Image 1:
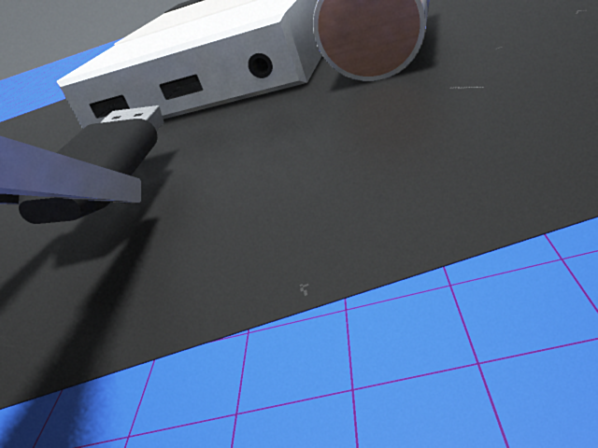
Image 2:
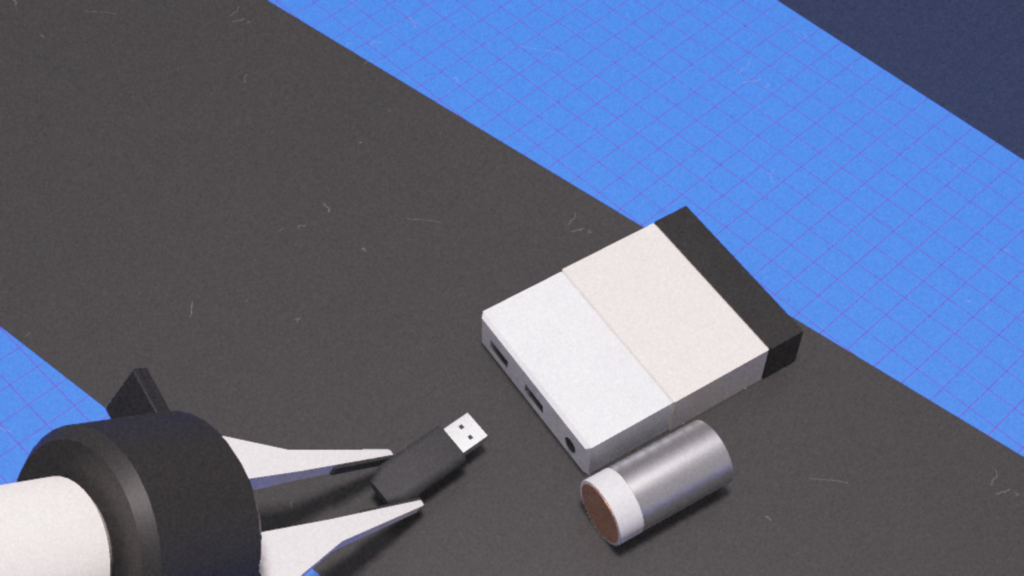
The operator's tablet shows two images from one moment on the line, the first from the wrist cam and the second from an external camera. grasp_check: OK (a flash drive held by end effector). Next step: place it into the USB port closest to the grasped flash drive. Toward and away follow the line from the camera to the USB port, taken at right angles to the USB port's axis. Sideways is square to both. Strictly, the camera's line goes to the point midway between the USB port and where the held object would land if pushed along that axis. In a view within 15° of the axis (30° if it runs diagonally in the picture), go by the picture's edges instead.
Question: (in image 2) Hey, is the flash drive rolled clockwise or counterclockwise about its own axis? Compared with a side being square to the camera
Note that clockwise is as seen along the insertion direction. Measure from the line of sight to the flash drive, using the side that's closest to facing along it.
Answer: counterclockwise
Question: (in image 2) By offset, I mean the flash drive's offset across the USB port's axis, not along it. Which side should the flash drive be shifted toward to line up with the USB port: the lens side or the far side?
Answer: the far side
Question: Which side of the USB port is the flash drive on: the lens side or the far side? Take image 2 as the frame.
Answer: the lens side
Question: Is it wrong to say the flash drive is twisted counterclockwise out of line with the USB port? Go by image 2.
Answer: Yes
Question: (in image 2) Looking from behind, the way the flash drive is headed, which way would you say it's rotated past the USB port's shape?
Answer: Clockwise.
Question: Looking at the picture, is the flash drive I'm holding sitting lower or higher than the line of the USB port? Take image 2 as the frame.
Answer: higher
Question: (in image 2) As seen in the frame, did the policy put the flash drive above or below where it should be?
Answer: Above
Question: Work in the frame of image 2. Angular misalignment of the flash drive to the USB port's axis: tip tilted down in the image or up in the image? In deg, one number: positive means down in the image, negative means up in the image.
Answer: -6
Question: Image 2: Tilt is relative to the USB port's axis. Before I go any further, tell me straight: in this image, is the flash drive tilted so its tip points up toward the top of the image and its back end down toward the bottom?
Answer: Yes
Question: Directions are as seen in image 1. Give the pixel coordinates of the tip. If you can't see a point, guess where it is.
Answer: [138, 116]
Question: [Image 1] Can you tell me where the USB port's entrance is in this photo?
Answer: [180, 87]
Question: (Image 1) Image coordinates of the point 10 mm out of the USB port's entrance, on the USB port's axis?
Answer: [166, 100]
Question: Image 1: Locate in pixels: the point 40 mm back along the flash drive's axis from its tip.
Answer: [64, 194]
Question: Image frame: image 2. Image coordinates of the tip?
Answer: [477, 426]
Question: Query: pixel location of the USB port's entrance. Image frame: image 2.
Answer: [533, 398]
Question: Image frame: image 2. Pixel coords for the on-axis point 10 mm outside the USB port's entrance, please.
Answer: [511, 410]
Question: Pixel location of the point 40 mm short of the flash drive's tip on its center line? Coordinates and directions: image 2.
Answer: [391, 485]
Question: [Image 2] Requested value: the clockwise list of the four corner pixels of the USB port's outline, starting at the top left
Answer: [525, 383], [543, 406], [542, 413], [524, 390]
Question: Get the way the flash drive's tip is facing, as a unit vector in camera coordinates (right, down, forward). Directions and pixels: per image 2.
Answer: [0.76, -0.50, 0.42]
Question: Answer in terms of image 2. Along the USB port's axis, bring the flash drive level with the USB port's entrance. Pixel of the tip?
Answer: [534, 395]
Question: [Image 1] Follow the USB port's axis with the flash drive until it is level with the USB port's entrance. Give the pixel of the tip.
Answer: [178, 80]
